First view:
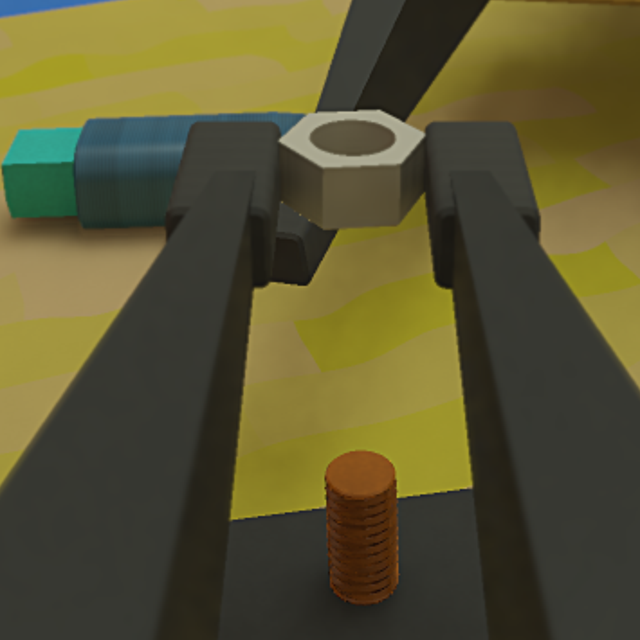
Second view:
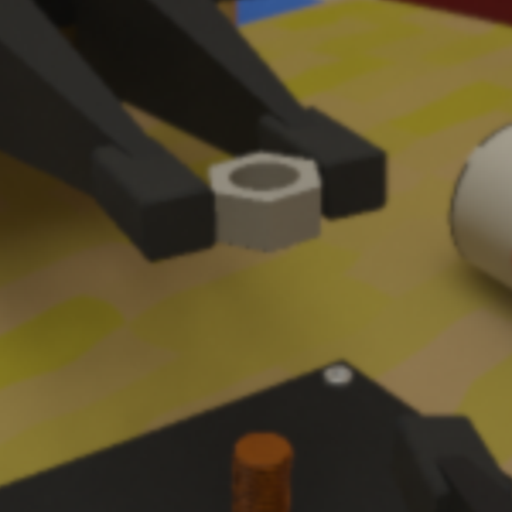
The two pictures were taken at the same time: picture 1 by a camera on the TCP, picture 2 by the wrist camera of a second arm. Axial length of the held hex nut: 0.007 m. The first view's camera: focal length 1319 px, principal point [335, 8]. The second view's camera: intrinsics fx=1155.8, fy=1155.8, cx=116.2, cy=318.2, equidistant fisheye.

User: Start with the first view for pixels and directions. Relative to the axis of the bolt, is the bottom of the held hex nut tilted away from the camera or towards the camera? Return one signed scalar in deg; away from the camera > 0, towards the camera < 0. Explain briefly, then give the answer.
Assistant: If it were straight, the held hex nut would be seen about 62° from end-on
It's seen about 63° from end-on
Its back end leans 63 - 62 = 1° away from the camera, so its bottom points towards the camera
So: -1
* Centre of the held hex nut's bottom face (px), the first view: [351, 198]
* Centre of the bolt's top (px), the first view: [360, 471]
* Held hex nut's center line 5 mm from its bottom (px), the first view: [352, 153]
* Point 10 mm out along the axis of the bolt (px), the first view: [358, 394]
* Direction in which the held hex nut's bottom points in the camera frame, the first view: [-0.01, 0.94, 0.33]
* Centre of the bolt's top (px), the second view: [262, 447]
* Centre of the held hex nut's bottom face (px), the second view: [266, 227]
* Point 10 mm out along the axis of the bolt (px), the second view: [264, 386]
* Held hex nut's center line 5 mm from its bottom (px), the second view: [264, 189]
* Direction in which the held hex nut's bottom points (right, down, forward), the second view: [0.09, 0.86, 0.50]
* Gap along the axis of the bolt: 33.2 mm
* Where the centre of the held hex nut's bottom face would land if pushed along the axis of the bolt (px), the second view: [263, 448]
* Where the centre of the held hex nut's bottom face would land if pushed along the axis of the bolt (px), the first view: [360, 470]
